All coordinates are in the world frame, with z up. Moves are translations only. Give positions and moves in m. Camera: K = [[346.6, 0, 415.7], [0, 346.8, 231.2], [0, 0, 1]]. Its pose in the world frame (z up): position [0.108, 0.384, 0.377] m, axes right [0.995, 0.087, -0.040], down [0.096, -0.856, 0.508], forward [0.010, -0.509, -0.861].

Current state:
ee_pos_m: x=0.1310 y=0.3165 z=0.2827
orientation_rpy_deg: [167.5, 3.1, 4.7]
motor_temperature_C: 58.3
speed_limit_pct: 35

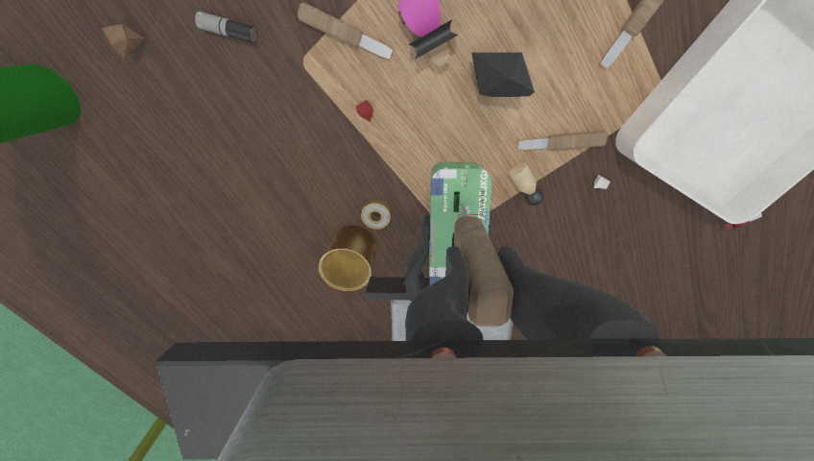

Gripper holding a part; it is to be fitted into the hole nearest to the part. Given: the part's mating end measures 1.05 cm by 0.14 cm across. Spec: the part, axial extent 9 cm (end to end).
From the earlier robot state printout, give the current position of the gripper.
x=0.1310 y=0.3165 z=0.2827

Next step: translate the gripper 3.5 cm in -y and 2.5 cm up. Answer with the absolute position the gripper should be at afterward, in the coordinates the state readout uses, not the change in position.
x=0.1310 y=0.2815 z=0.3077

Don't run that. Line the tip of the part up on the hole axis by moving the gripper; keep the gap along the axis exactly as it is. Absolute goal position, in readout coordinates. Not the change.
x=0.1313 y=0.3144 z=0.2832
